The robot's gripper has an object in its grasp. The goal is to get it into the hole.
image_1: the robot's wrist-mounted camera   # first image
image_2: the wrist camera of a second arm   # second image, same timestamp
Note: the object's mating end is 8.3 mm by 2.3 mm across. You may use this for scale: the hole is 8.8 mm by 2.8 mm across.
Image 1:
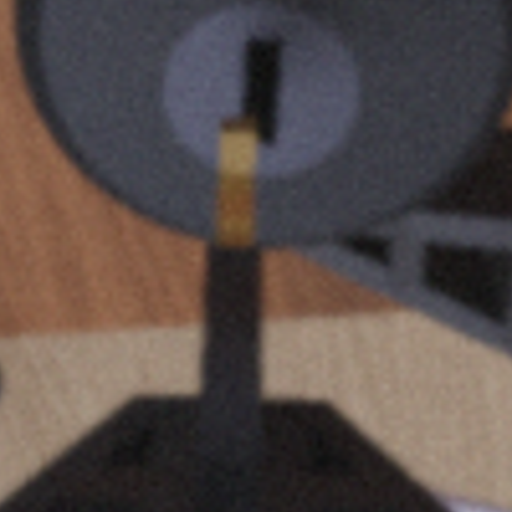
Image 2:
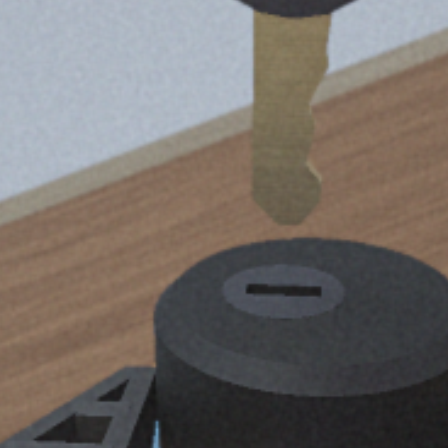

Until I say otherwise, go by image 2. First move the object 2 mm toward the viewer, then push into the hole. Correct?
Yes. It's already straight, so go ahead.
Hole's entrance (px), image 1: (261, 91)
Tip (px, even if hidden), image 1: (237, 140)
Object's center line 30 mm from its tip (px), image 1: (230, 393)
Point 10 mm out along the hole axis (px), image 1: (260, 160)
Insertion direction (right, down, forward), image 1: [0.02, -0.57, 0.82]
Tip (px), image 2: (288, 221)
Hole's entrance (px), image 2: (283, 290)
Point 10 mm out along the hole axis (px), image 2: (285, 209)
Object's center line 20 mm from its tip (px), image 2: (293, 43)
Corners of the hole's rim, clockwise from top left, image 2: (247, 284), (321, 286), (321, 297), (245, 294)
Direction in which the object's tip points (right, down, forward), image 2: [-0.02, 0.88, 0.47]
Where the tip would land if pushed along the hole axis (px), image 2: (287, 284)
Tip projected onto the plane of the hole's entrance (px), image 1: (239, 86)
